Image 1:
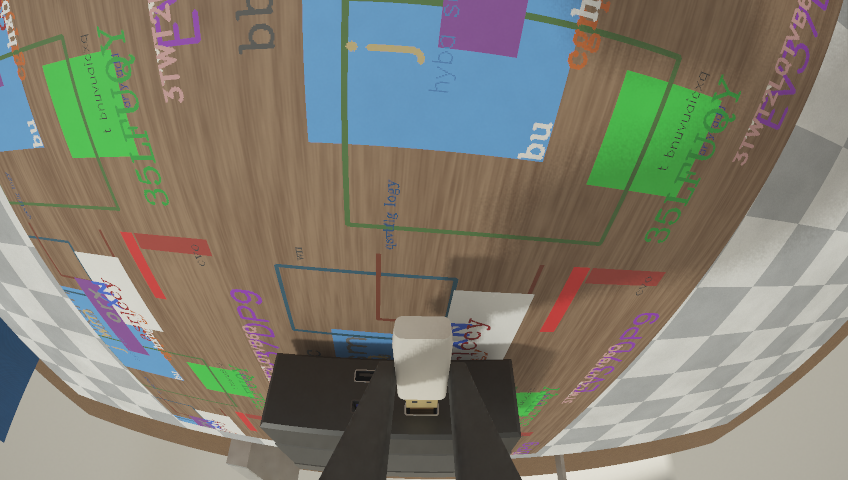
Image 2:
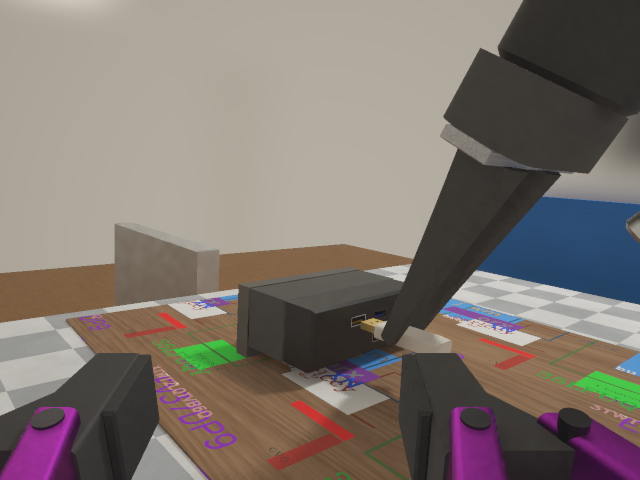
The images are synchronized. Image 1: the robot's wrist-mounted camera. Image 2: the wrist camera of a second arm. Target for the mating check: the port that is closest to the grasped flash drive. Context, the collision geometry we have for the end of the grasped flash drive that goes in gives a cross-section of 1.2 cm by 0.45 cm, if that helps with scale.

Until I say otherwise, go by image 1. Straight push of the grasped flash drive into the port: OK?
Yes. It's lined up and straight, so guide it straight in.
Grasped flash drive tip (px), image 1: [421, 402]
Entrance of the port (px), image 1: [421, 408]
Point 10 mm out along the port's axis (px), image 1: [421, 399]
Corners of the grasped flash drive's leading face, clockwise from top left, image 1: [406, 397], [437, 397], [437, 407], [406, 407]
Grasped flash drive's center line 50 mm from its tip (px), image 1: [422, 333]
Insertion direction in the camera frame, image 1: [-0.01, 0.73, 0.68]
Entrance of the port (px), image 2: [358, 320]
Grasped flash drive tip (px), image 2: [366, 323]
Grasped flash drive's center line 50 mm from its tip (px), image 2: [439, 347]
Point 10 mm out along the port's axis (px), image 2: [371, 324]
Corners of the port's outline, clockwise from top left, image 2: [352, 318], [365, 314], [364, 322], [351, 326]
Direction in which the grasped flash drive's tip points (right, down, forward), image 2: [-0.71, -0.14, 0.69]
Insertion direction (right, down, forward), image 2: [-0.71, -0.14, 0.69]
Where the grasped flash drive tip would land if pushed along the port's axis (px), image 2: [358, 320]
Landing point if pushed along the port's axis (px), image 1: [421, 408]
